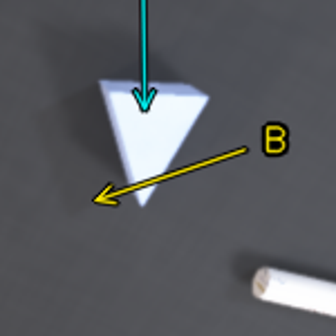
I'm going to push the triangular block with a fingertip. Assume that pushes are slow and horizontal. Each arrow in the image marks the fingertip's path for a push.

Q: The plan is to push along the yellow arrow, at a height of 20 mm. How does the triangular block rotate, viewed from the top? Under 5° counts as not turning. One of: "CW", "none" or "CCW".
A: CW

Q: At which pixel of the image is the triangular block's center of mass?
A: [145, 126]

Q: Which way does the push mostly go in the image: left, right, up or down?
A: left

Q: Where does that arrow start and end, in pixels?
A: From [245, 149] to [96, 200]
